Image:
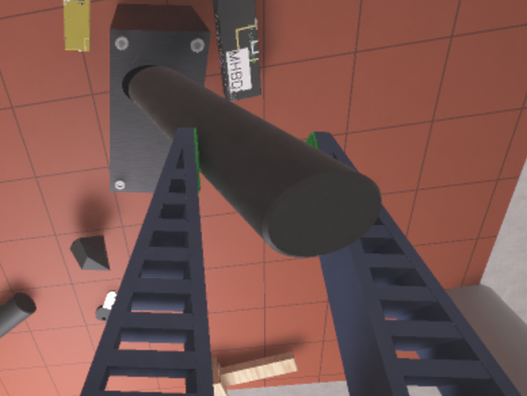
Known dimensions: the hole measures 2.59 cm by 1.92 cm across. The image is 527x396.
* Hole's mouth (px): [149, 85]
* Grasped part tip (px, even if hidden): [156, 87]
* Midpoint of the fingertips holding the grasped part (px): [247, 143]
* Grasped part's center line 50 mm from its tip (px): [197, 119]
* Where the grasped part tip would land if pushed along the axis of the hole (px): [155, 79]
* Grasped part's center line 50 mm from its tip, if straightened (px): [161, 135]

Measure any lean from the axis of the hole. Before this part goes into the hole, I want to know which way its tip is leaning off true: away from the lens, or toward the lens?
Away from the lens

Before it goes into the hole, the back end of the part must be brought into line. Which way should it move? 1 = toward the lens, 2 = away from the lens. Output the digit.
2

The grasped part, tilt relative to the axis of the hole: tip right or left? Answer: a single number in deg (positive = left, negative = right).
+14

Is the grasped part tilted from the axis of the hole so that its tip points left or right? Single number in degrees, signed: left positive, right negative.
+14

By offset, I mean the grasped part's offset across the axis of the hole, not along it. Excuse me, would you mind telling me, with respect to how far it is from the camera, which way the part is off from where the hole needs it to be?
Too near the camera

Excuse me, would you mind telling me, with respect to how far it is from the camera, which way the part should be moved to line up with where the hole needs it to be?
Farther from the camera
